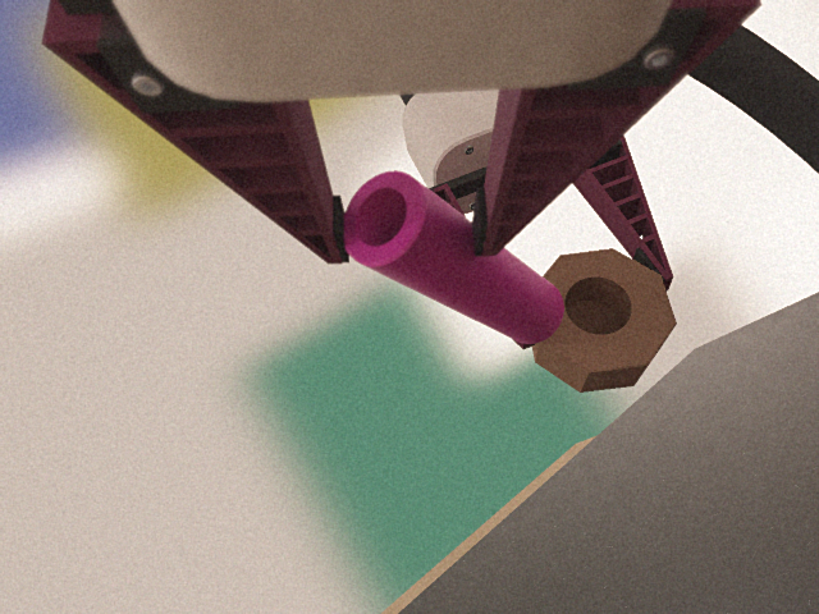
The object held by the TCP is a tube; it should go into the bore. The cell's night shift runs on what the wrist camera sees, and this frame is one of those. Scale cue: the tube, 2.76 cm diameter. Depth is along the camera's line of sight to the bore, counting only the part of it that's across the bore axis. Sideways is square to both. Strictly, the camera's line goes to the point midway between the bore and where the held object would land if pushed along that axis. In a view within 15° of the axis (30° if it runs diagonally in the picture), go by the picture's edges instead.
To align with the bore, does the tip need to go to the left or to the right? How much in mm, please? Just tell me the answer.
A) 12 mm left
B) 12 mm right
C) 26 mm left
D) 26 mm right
D
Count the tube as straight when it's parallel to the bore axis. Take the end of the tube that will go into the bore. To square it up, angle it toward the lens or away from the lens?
Toward the lens
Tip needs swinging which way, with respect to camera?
Toward the camera.
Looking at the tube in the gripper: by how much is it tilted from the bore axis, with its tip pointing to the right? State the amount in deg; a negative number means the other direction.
22
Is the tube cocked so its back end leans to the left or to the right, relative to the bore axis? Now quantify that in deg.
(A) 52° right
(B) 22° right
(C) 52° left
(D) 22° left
D
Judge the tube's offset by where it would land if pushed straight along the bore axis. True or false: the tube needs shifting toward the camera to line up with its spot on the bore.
False
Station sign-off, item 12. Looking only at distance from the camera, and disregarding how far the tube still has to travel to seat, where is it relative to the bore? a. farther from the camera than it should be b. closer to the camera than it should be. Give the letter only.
b
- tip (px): [531, 311]
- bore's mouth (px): [598, 305]
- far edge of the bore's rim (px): [605, 278]
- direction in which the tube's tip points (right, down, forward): [0.54, 0.24, 0.81]
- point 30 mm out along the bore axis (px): [611, 269]
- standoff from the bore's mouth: 14 mm
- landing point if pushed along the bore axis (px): [528, 325]
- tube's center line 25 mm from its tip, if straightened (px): [536, 280]
